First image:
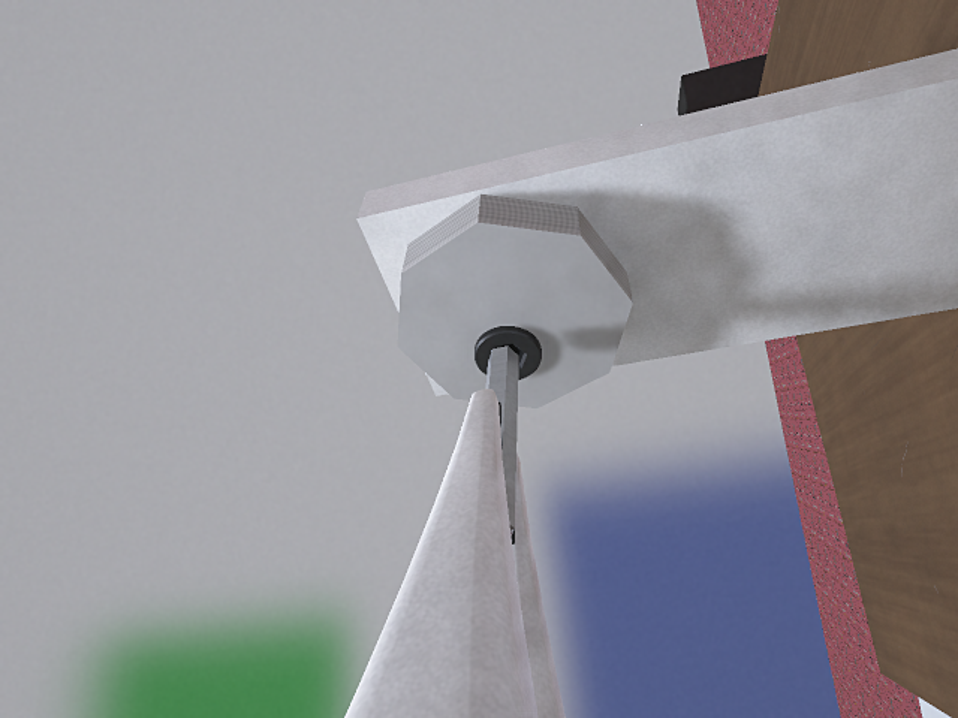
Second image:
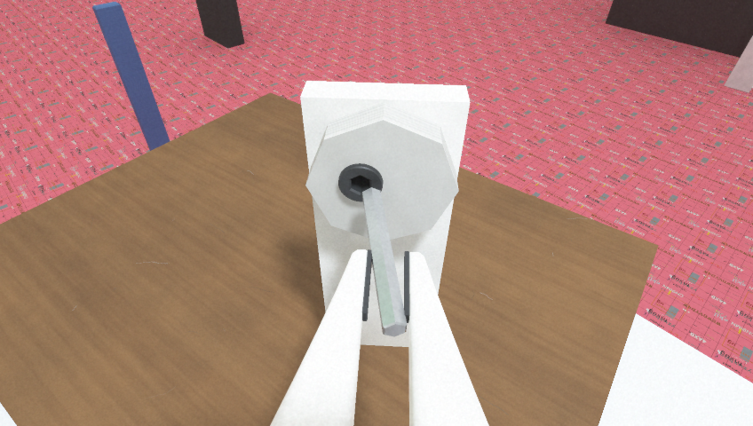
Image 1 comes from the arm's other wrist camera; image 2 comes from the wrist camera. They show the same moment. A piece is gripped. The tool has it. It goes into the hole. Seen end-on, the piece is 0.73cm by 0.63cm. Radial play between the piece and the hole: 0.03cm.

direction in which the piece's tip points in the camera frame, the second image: [-0.12, -0.68, 0.72]
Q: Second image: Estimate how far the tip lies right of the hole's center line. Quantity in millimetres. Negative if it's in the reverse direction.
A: 4.2
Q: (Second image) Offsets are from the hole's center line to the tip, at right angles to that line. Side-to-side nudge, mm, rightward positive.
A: -4.2 mm
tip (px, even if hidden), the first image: (503, 358)
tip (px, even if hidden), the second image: (371, 194)
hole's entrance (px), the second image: (360, 185)
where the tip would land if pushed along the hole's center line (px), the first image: (503, 344)
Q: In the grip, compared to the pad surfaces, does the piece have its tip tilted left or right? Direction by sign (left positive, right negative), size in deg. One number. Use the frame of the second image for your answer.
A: 9.9
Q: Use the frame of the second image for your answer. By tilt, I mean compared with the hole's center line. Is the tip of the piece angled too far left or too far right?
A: Too far left
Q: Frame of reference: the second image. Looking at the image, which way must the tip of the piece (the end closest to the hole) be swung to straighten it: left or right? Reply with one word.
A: right
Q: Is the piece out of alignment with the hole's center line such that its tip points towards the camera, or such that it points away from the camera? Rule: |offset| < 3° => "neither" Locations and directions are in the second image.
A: neither
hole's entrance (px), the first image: (507, 357)
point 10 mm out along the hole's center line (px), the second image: (358, 203)
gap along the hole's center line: 4.7 mm
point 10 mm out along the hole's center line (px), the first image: (507, 386)
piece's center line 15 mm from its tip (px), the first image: (501, 394)
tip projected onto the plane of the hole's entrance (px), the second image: (372, 186)
